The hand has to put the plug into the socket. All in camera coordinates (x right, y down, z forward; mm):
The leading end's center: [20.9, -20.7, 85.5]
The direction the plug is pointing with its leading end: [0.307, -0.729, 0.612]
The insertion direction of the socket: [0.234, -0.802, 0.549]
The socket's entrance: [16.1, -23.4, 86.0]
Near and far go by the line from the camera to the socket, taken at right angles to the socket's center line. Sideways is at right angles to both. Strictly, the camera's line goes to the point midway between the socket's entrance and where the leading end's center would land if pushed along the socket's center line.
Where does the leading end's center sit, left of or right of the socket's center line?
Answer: Right

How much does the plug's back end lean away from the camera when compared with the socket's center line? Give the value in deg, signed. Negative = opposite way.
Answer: -6

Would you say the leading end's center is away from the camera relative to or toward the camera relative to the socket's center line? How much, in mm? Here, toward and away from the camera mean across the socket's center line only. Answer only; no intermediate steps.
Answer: Away, 1.3 mm

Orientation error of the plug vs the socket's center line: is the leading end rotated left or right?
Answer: Right
